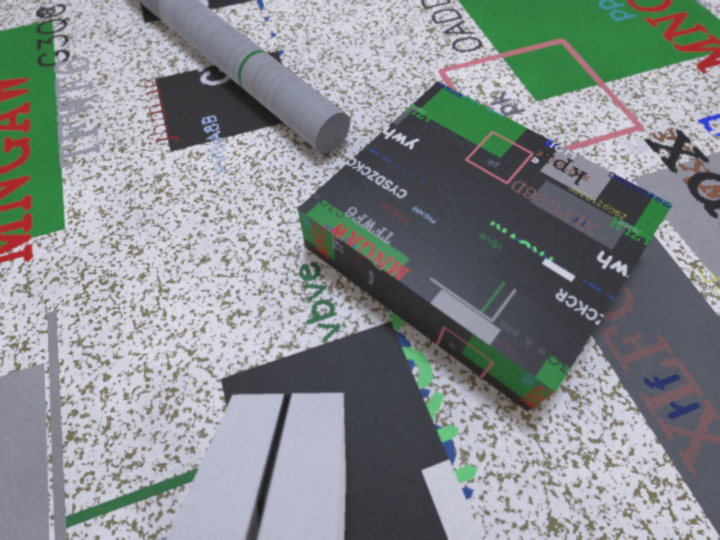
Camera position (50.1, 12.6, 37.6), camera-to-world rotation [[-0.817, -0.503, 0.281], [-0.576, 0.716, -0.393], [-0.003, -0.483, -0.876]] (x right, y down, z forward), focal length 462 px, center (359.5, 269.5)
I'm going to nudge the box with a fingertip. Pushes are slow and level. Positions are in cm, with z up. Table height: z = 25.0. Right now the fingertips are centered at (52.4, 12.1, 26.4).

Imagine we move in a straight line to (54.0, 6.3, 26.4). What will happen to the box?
It slides, and turns clockwise by about 20° (seen from above).
